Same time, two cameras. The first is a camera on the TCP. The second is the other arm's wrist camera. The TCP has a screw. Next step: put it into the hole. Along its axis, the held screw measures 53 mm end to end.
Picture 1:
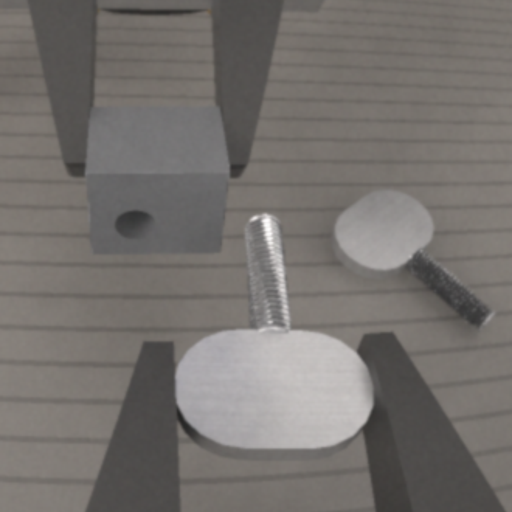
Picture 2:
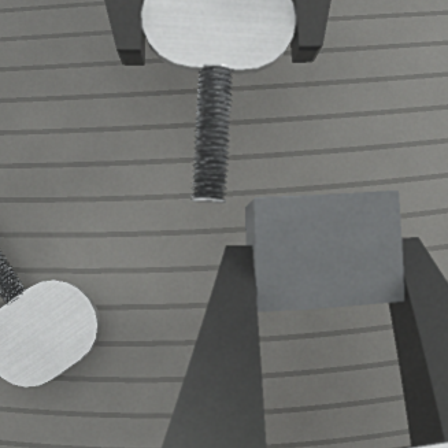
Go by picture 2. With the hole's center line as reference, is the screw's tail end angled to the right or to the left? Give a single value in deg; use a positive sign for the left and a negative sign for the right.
-5
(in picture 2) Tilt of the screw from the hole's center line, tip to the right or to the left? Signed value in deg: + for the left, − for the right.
5
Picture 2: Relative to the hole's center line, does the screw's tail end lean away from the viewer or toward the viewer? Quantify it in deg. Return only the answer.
0°
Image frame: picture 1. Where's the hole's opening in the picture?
x=135, y=225
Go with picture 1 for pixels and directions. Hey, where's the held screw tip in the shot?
x=263, y=226
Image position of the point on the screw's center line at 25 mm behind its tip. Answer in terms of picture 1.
x=269, y=320
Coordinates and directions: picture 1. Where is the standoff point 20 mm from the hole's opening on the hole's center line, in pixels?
x=135, y=300
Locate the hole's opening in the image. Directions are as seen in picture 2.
x=334, y=199
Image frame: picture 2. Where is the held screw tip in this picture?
x=208, y=202
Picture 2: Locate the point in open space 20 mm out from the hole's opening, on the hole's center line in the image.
x=329, y=109
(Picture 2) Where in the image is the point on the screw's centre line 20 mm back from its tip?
x=213, y=110
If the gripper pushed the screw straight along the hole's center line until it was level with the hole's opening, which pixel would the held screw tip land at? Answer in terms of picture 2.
x=208, y=204
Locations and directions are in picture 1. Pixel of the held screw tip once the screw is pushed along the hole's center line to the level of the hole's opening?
x=263, y=225
